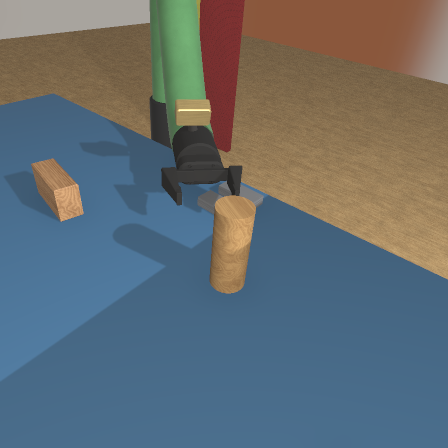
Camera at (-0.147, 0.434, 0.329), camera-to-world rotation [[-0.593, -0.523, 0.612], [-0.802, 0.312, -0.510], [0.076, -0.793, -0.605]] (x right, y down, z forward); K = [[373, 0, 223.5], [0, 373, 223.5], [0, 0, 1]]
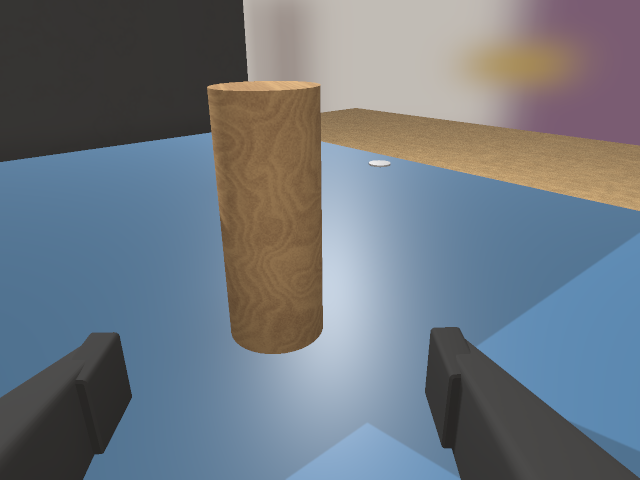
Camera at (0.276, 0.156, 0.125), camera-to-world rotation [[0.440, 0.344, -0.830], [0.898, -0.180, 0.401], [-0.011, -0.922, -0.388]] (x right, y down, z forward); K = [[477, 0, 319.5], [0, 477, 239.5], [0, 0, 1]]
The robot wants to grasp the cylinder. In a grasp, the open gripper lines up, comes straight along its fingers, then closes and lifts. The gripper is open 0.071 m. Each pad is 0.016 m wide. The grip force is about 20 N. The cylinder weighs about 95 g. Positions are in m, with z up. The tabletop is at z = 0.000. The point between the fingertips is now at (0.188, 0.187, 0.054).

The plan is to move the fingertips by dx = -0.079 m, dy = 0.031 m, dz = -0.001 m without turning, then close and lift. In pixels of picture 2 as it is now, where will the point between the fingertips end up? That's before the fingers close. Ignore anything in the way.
(277, 233)

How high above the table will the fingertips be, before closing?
0.053 m

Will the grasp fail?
Yes.

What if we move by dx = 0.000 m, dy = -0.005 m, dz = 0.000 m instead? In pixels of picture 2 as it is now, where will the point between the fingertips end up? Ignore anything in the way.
(257, 369)

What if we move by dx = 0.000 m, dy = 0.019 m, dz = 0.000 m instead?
(349, 341)

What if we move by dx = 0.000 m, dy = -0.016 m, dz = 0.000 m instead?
(208, 384)

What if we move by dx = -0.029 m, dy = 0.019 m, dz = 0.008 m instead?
(301, 267)

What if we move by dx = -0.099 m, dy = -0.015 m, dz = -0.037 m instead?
(162, 314)

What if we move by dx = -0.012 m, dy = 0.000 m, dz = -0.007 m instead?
(261, 359)

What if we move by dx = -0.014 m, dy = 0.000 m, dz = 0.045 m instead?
(245, 165)

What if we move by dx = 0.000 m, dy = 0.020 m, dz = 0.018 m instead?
(350, 277)
